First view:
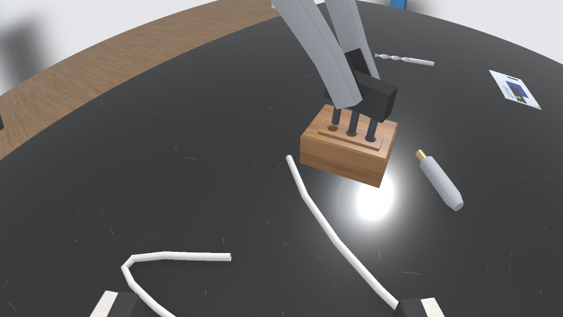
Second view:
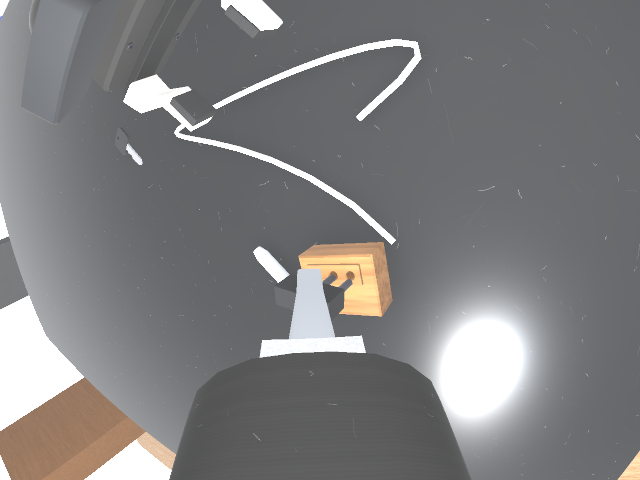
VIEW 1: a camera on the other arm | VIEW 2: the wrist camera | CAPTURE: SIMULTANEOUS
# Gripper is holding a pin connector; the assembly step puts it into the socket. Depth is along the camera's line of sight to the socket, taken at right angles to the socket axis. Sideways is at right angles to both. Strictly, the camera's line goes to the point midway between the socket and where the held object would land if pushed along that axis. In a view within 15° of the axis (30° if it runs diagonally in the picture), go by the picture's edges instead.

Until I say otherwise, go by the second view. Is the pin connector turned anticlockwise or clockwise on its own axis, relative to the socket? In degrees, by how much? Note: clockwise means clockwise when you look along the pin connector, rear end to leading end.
12.4 degrees clockwise
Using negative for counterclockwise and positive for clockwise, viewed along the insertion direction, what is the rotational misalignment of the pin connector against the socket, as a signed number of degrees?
+12.4°
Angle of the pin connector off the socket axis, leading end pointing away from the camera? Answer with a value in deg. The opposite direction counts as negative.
-2.6
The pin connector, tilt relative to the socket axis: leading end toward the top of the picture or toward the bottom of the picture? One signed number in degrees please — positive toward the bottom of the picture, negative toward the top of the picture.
2.3
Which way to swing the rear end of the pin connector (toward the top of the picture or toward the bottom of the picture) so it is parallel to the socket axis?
down
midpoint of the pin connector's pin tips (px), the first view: (351, 130)
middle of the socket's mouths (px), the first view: (351, 133)
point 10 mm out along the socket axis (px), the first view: (353, 119)
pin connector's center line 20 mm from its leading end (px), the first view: (358, 102)
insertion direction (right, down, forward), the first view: [0.02, 0.76, 0.65]
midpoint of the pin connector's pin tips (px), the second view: (332, 277)
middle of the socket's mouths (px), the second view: (332, 275)
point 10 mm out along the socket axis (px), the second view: (325, 282)
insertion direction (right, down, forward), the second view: [0.51, -0.33, 0.80]
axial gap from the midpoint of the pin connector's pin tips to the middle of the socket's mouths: 1.0 mm
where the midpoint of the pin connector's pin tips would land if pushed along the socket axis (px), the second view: (333, 277)
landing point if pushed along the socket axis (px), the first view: (351, 132)
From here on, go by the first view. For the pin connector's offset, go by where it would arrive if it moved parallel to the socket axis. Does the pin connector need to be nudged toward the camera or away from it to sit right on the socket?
Toward it
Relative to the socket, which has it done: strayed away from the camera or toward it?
away
